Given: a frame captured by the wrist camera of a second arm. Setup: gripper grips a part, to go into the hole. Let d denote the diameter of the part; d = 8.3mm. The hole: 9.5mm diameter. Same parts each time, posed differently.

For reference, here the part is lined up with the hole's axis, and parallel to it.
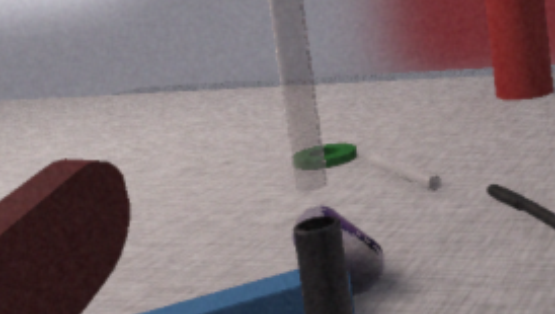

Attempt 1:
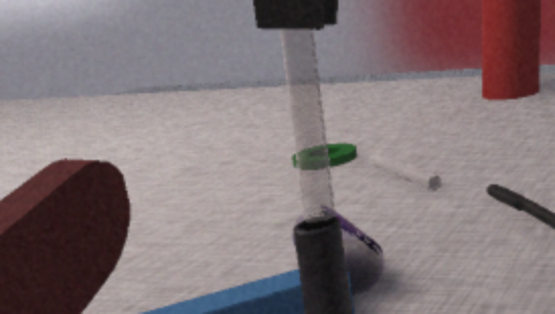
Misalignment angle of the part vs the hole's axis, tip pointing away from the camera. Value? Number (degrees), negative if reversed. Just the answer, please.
-4

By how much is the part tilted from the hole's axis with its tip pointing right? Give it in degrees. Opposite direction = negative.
-1
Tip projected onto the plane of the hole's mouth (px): (320, 220)

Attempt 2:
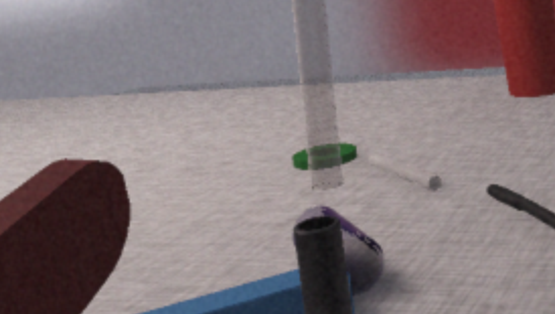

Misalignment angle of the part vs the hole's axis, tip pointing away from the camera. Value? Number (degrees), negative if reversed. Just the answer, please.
-5

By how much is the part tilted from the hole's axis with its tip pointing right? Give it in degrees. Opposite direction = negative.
-2
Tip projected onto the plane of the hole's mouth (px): (332, 222)

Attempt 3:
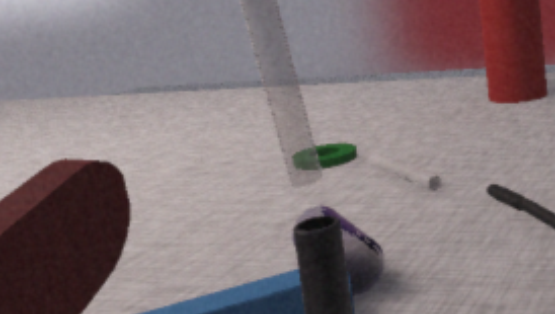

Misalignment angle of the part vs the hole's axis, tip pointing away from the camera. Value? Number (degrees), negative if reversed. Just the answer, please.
7

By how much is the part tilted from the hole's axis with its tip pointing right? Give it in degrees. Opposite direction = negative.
7
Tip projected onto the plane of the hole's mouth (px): (313, 226)

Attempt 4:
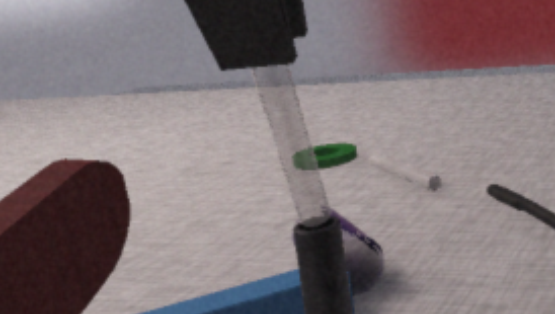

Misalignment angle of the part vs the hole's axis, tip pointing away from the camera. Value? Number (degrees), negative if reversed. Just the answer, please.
23

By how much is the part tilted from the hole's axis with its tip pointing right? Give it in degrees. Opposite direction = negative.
7
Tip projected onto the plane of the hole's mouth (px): (316, 224)

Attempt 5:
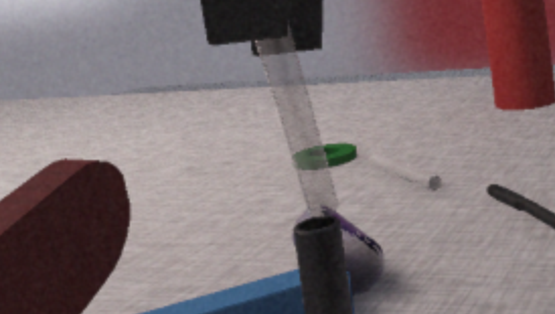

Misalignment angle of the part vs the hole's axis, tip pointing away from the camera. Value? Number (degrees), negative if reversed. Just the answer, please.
24

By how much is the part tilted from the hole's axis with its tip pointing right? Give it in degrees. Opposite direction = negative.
7
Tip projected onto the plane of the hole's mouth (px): (324, 214)

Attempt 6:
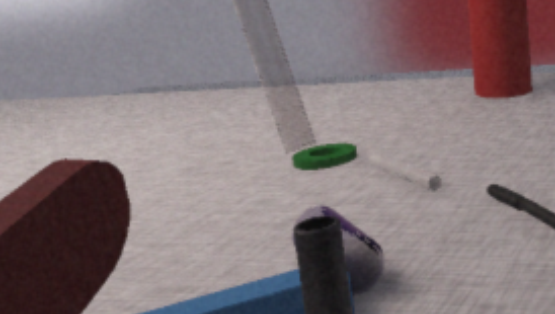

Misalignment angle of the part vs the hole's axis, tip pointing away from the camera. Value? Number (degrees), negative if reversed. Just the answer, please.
-8

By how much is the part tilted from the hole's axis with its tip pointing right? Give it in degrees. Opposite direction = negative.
11
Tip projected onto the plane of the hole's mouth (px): (311, 222)

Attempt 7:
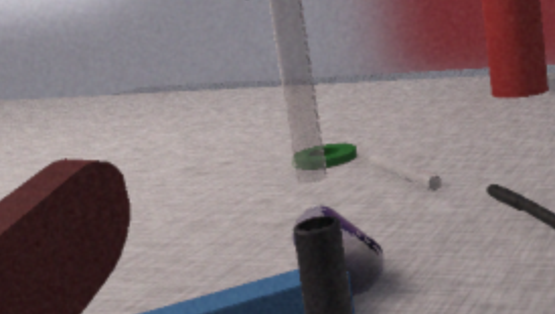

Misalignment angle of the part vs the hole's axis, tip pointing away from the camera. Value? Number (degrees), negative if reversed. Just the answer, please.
0

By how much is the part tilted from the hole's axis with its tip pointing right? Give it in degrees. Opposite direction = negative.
1
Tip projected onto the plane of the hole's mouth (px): (316, 212)
